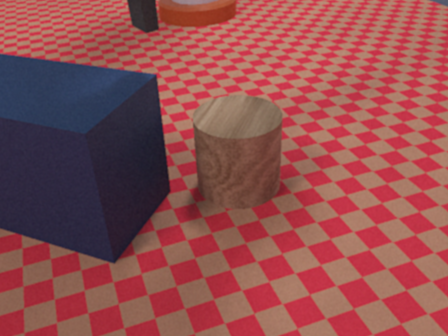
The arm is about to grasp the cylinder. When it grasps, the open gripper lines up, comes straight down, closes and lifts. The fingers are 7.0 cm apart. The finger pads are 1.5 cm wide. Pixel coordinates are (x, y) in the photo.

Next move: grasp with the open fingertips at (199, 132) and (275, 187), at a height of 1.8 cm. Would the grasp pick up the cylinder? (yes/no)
yes
